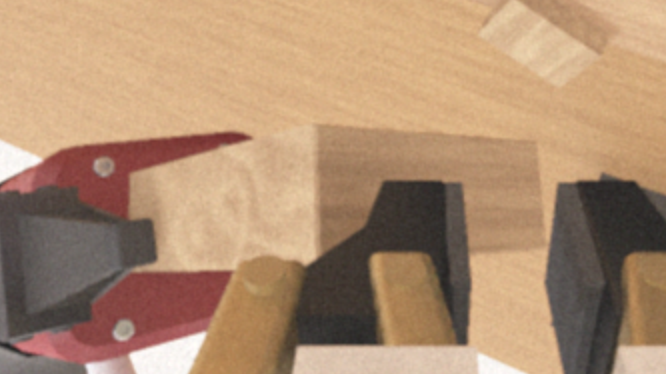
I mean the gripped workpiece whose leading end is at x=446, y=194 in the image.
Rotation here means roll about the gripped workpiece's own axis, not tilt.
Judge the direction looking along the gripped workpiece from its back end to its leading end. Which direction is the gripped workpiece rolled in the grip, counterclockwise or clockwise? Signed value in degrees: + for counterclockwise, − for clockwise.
+8
